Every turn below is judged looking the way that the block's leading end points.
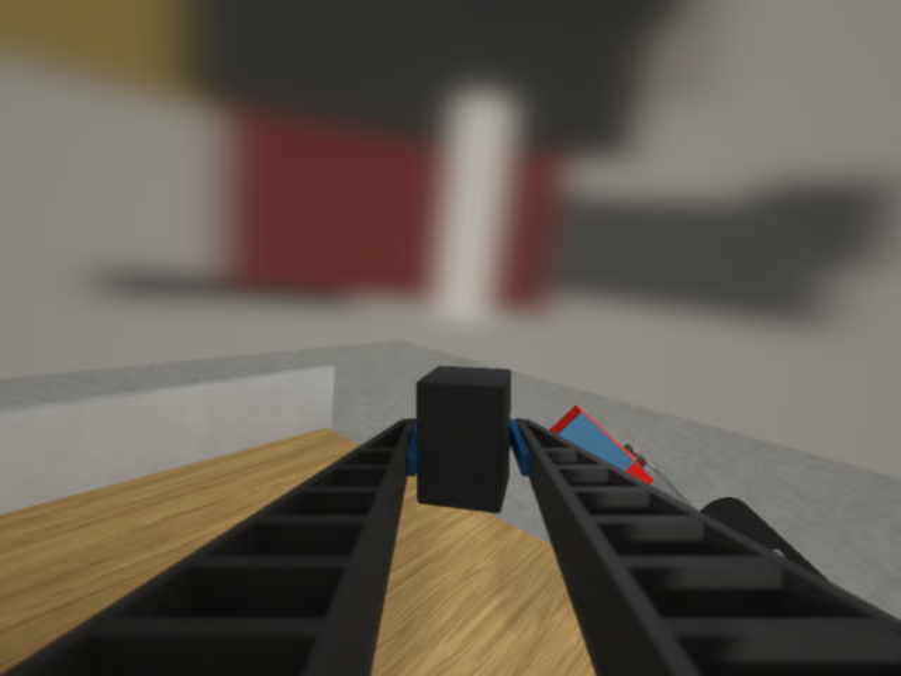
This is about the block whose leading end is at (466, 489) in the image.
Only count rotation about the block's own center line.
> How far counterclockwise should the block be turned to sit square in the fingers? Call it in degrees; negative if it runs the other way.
14
